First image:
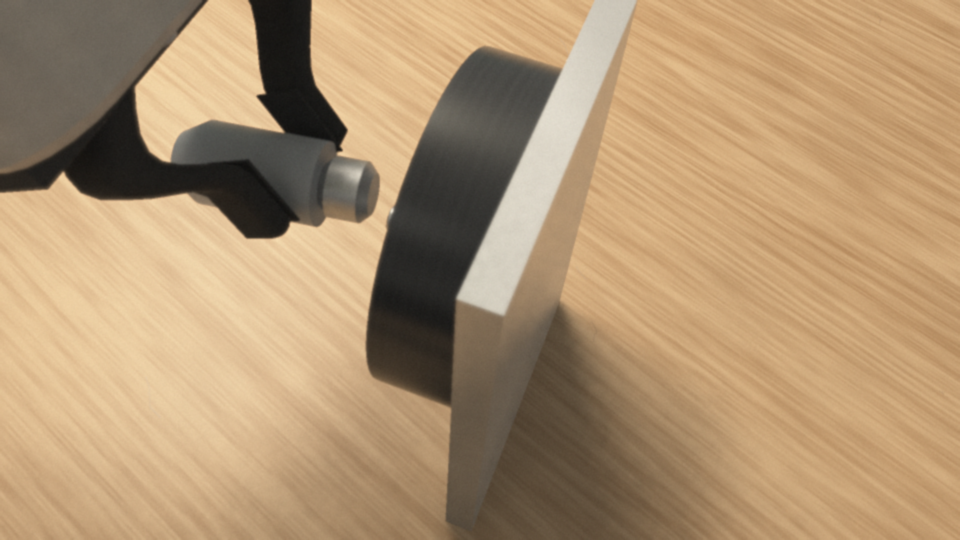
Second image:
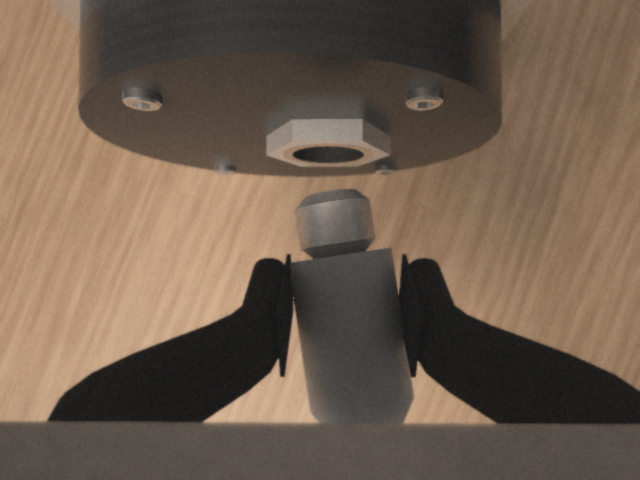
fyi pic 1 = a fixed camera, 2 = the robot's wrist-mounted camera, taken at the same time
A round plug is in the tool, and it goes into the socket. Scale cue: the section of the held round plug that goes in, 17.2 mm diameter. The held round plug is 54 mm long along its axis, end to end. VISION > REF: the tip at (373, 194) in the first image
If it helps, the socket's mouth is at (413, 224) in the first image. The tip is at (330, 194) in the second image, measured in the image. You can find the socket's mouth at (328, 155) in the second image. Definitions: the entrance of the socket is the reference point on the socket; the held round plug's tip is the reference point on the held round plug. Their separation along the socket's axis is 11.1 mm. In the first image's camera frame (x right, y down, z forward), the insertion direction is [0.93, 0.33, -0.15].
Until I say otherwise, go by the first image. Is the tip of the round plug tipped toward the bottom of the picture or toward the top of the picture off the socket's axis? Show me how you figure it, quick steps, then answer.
Tip at (373, 194)
50 mm back along its center line: (199, 160)
If it were straight, that would be at (210, 138)
The difference has a component of 24.3 px toward the bottom of the picture
At about 3.6 px/mm, that's 24.3 / 3.6 = 6.8 mm
Its rear end leans asin(6.8 / 50) = 8° that way, so its tip points toward the top of the picture
Final answer: up

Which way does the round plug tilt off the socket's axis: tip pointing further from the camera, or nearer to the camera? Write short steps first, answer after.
Tip at (373, 194)
50 mm back along its center line: (199, 160)
If it were straight, that would be at (210, 138)
The difference has a component of 6.1 px nearer to the camera
At about 1.82 px/mm, that's 6.1 / 1.82 = 3.4 mm
Its rear end leans asin(3.4 / 50) = 4° that way, so its tip points further from the camera
Final answer: further

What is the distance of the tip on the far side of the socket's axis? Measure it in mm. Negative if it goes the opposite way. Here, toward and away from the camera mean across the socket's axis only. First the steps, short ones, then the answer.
The first image: tip at (373, 194), socket at (413, 224)
The second image: tip at (330, 194), socket at (328, 155)
Let g be the gap along the axis, d the offset away from the first image's camera, and s the offset downward in the first image
s ≈ -4.3 mm
In the first image it looks 12.7 mm out along the axis: 0.97 g - 0.24 d = 12.7
In the second image it looks 0.5 mm across the axis (right is positive): -0.54 d + 0.84 s = 0.5
Solving: g = 11.2 mm, d = -7.6 mm
Final answer: -7.6
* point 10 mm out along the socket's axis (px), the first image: (380, 213)
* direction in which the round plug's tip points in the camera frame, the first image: [0.98, 0.20, -0.09]
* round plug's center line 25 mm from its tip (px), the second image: (346, 303)
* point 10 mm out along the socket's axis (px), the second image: (328, 195)
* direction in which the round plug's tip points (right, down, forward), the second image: [-0.15, -0.99, 0.02]
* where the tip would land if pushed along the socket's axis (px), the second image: (330, 145)
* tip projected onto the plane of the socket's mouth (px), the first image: (411, 207)

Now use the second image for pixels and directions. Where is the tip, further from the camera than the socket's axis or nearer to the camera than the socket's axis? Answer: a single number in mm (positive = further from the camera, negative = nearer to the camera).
-9.0

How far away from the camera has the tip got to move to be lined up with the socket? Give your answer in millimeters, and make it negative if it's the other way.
+9.0
